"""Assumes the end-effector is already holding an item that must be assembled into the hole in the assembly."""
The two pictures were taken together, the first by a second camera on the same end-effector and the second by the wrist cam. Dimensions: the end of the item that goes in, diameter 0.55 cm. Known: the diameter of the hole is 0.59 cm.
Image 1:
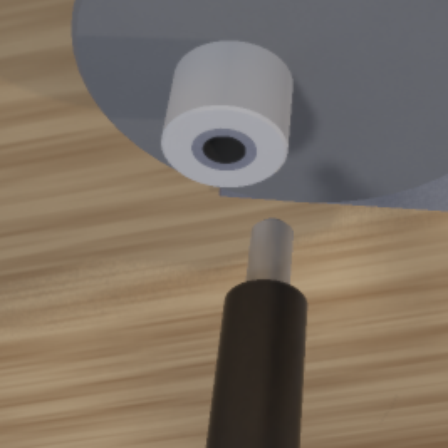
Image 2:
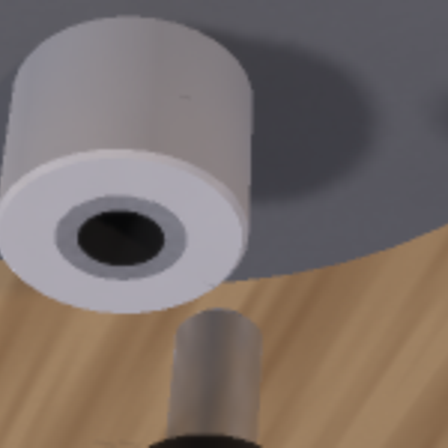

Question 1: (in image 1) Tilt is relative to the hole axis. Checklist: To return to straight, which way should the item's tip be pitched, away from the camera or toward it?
The tip should be pitched 2° toward the camera.
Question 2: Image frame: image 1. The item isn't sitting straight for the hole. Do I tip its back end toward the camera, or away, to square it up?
Away
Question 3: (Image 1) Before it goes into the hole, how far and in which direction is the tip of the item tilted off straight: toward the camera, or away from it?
2° away from the camera
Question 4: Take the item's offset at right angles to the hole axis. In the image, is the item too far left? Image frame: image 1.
No
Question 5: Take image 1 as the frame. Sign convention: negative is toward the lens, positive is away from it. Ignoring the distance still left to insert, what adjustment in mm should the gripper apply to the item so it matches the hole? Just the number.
-2.6
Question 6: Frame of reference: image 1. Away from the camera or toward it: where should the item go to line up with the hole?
Toward it
